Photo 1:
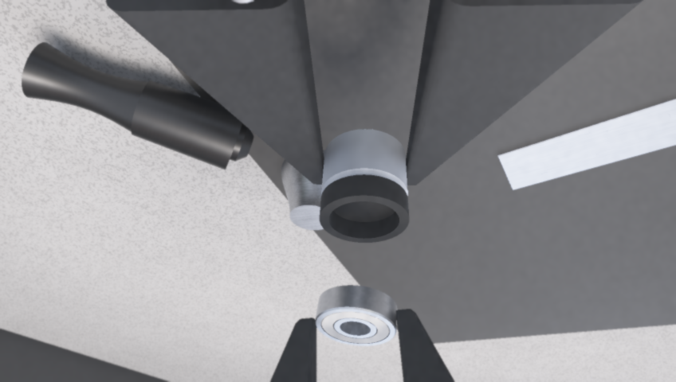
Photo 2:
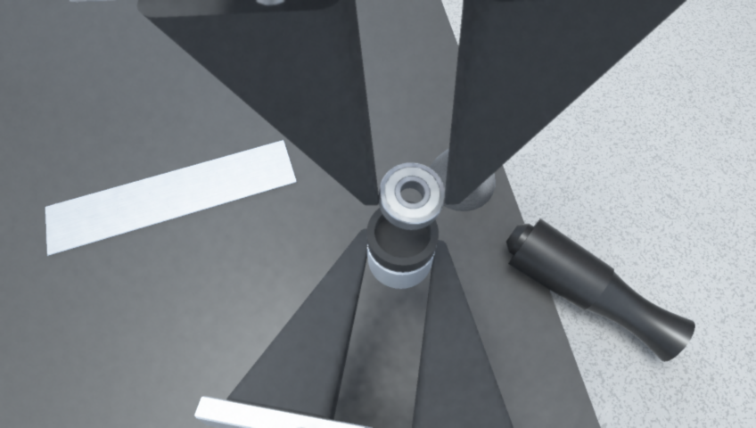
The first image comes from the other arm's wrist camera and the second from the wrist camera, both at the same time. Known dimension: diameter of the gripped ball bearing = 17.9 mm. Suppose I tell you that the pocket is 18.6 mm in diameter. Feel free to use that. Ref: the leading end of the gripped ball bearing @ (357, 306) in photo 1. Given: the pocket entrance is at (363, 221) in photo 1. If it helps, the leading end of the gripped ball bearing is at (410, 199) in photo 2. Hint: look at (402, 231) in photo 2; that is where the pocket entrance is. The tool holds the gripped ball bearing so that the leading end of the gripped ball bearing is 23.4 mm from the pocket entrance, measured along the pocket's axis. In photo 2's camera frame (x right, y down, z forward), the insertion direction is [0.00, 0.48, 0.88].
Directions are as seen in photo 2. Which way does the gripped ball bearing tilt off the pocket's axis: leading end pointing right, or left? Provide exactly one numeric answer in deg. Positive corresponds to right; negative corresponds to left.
-4

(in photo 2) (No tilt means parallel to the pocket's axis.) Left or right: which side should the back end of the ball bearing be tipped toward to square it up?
Left

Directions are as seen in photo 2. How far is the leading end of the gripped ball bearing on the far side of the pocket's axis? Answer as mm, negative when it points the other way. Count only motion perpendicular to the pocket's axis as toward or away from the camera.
-1.4

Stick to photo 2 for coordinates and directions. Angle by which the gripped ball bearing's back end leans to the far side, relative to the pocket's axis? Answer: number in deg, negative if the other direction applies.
-8

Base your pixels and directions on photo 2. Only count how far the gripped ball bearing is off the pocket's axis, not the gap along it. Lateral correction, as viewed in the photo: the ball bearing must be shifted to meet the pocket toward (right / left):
Left

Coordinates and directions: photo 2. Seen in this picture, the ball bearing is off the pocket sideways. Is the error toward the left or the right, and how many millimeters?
Toward the right, 1.2 mm
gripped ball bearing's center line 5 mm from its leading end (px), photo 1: (355, 326)
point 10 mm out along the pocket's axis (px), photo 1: (363, 255)
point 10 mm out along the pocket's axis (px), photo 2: (404, 217)
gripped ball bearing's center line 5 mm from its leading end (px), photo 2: (412, 192)
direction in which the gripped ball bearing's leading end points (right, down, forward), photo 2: [-0.05, 0.34, 0.94]
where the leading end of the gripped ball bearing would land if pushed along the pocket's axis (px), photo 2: (405, 235)
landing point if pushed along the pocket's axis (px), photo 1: (359, 218)

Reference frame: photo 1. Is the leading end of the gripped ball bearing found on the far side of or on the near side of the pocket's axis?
near side

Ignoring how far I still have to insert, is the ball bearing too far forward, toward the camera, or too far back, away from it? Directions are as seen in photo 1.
It's too far forward.

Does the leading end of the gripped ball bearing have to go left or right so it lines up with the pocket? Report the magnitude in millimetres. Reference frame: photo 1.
right, 1.2 mm

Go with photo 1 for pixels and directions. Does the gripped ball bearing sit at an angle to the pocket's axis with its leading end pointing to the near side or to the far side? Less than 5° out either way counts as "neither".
far side

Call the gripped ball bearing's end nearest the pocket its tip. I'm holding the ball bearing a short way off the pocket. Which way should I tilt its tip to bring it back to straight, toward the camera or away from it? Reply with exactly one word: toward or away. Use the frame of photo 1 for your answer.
toward
